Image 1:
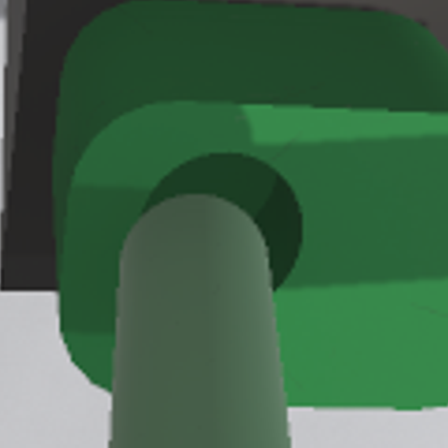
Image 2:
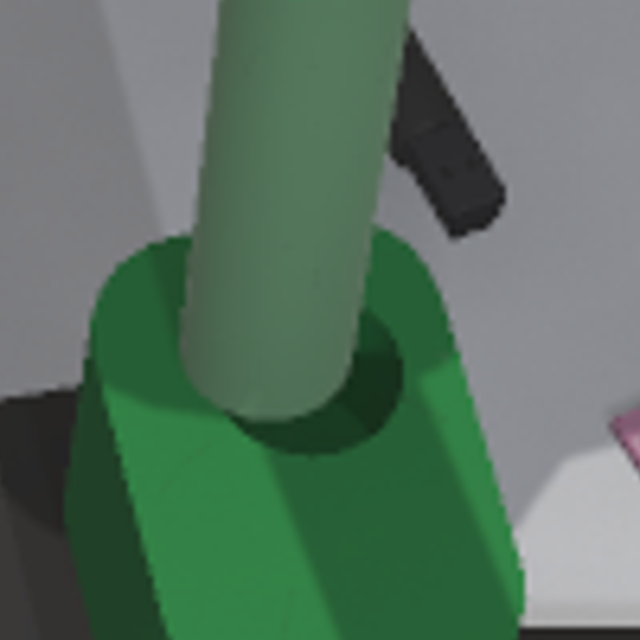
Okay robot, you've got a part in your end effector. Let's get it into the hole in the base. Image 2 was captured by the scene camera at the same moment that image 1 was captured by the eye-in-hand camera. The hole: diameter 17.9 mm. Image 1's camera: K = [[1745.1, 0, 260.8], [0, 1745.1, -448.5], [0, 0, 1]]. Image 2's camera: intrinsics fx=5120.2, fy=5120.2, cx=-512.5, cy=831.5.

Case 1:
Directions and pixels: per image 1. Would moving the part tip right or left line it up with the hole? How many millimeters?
Right, 3.5 mm

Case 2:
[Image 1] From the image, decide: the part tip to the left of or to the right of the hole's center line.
Left

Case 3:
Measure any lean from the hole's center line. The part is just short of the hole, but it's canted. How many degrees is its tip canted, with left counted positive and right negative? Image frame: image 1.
-5°

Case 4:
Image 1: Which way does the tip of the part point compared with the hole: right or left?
Right

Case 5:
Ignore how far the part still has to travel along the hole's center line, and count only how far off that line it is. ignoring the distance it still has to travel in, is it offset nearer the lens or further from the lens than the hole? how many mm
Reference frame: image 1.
further from the lens, 2.3 mm
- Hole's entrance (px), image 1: (220, 233)
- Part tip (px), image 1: (194, 266)
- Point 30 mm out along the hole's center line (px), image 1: (258, 381)
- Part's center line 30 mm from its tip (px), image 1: (199, 422)
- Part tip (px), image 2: (265, 349)
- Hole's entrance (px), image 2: (306, 371)
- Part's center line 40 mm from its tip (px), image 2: (303, 80)
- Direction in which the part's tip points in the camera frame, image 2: [0.05, 0.49, 0.87]
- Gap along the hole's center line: 0.8 mm
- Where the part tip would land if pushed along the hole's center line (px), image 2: (265, 353)
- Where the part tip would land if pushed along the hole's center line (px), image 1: (193, 263)

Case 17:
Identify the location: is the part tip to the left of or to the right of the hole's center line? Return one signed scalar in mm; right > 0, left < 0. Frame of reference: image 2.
-4.1

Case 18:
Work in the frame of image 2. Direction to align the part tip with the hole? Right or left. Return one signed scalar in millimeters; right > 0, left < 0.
4.1

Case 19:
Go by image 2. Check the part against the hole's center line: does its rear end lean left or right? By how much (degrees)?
Left, 2 degrees

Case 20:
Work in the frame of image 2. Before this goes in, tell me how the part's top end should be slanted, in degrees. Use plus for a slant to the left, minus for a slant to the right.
-2°
